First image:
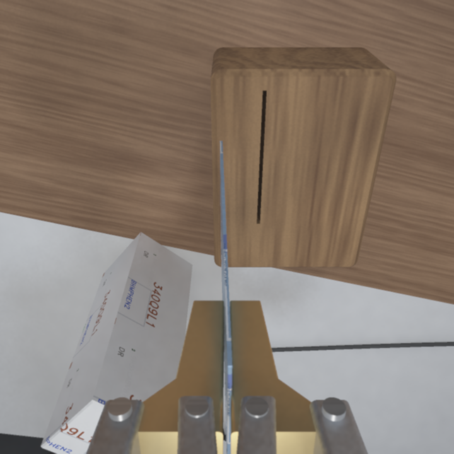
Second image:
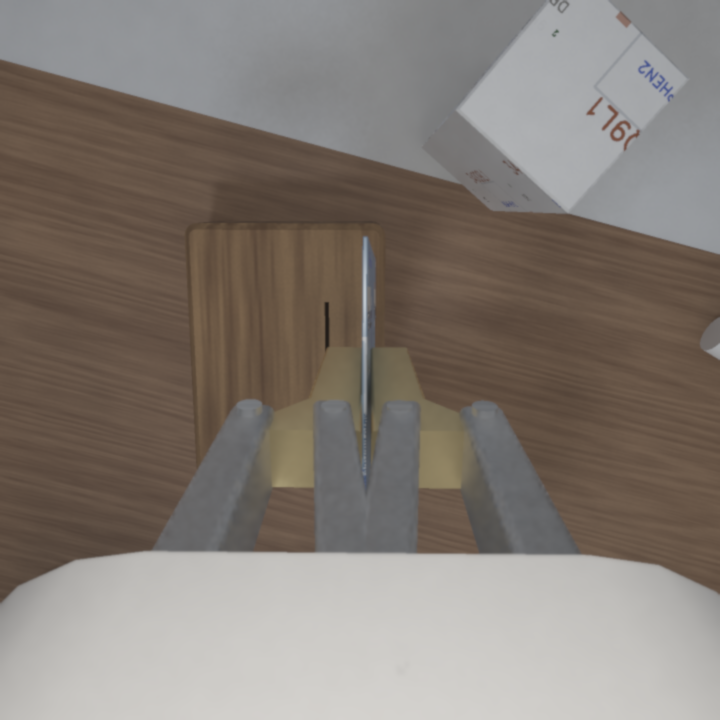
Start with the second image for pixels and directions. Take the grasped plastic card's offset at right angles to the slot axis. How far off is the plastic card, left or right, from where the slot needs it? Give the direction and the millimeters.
14.9 mm right

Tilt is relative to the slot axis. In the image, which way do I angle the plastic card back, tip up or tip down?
Tip up

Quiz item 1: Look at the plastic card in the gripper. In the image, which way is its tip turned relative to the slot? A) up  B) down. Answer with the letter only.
B

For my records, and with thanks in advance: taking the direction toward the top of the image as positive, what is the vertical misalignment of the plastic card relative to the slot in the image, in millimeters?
+14.0 mm

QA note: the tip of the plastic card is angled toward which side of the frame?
Right

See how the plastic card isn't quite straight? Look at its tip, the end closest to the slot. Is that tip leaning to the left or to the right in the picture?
Right

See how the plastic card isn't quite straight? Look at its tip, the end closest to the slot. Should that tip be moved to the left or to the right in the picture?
Left
